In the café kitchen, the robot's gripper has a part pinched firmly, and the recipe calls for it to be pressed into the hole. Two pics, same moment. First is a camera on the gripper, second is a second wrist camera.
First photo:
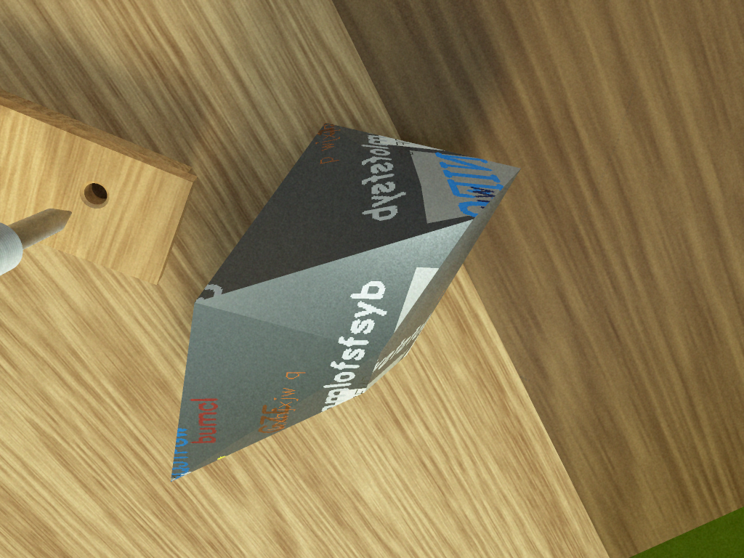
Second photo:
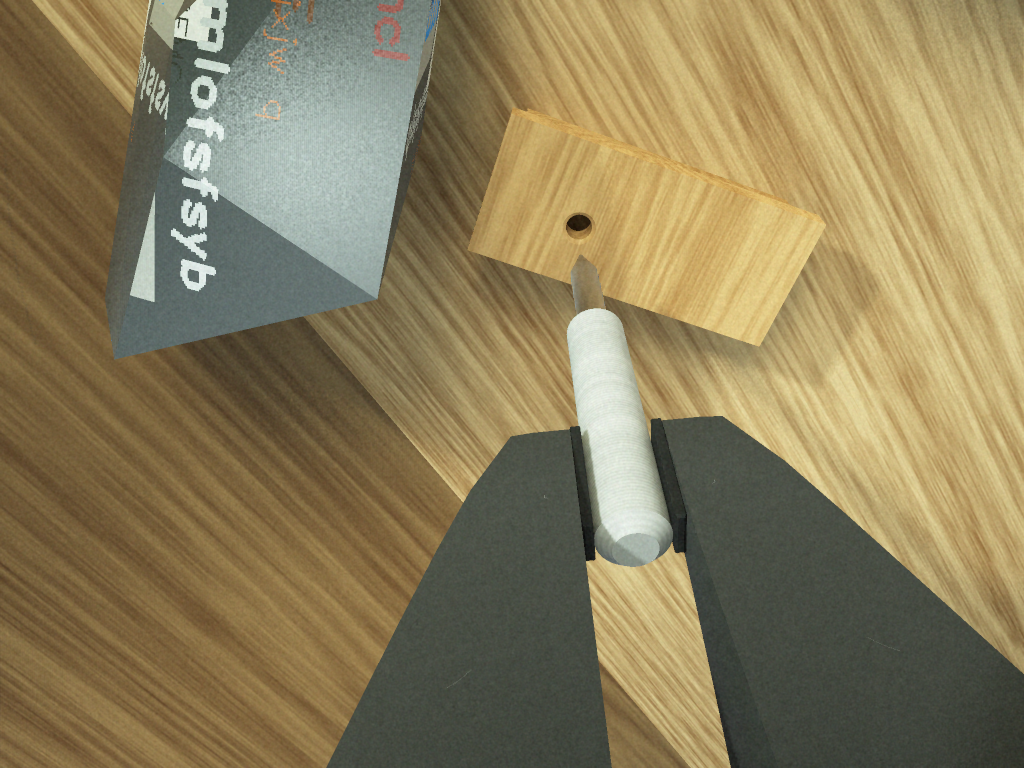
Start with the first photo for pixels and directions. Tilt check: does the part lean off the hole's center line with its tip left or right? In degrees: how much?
3 degrees right
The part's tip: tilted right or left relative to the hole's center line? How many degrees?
3 degrees right
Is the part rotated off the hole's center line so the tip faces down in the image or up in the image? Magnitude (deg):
5 degrees down
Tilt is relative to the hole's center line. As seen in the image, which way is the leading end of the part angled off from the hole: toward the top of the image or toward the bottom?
bottom
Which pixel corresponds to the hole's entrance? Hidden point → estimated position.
[94, 194]
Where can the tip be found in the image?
[70, 212]
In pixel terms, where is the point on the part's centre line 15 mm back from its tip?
[37, 227]
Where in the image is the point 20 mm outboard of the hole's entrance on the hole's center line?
[64, 217]
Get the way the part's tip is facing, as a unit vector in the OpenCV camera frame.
[-0.02, -0.31, 0.95]
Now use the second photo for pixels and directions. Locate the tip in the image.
[580, 256]
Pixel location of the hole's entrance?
[579, 228]
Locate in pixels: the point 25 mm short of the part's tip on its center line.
[592, 318]
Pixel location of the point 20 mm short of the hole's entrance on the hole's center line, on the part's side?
[580, 262]
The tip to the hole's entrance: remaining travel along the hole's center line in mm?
16.3 mm
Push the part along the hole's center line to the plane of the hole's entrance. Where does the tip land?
[579, 229]
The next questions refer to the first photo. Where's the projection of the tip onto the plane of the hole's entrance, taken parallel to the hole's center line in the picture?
[94, 194]
